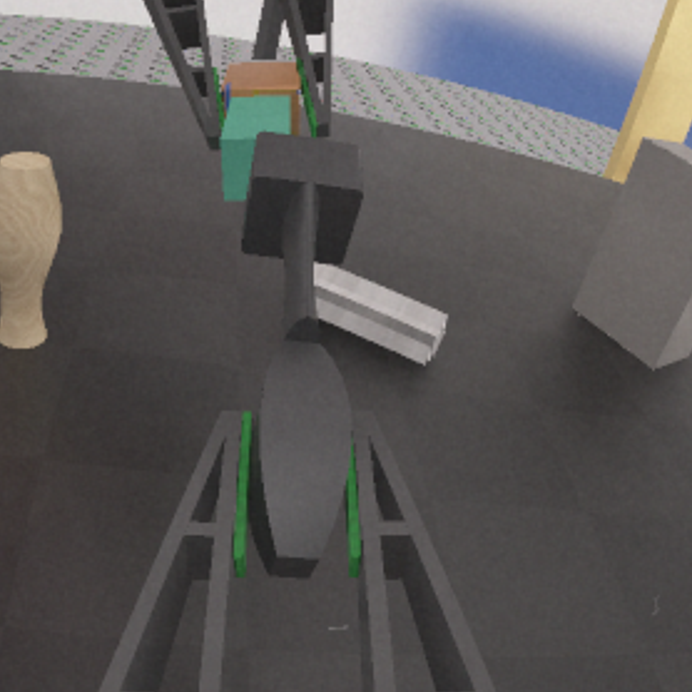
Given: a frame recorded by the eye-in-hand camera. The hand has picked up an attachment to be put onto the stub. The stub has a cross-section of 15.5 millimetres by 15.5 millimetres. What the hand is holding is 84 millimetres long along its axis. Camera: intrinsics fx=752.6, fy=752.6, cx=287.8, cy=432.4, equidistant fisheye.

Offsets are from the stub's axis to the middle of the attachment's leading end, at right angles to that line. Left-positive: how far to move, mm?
9.8 mm
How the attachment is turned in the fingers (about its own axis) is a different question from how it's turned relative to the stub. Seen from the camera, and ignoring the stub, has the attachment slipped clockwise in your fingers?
Yes
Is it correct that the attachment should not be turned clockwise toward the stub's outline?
Yes
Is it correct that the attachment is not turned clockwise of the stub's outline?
No
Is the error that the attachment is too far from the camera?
No
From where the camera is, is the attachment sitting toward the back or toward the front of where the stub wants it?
front
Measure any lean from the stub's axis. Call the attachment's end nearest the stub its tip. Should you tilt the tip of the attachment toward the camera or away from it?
away
